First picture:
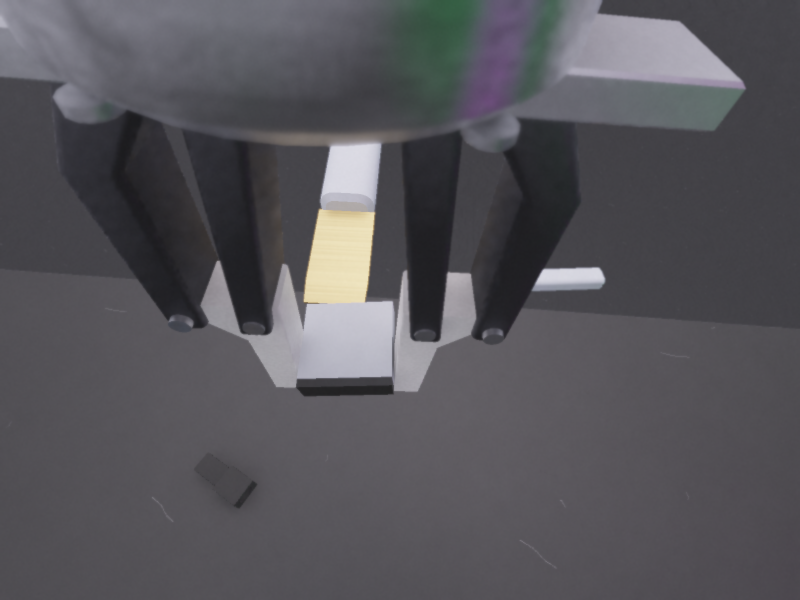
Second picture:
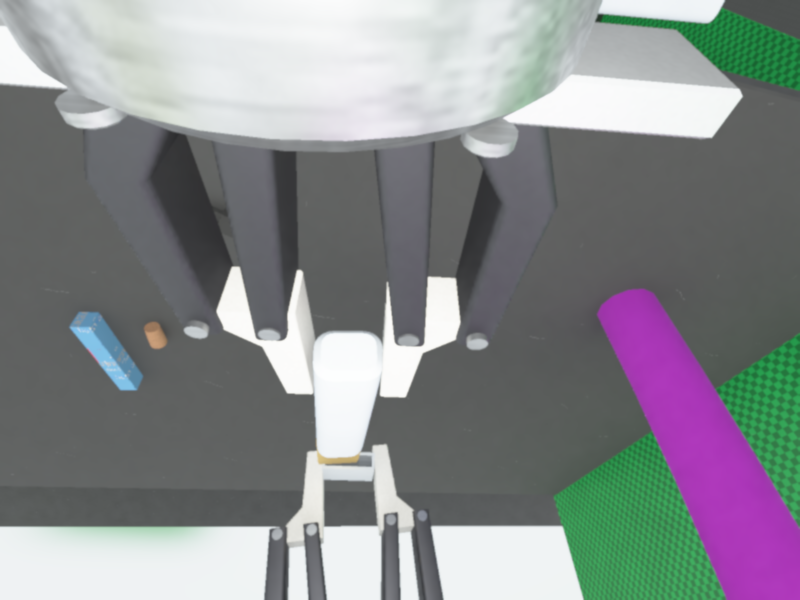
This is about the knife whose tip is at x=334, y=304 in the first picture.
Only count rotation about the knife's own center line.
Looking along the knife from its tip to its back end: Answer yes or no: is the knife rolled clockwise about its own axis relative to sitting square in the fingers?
Yes
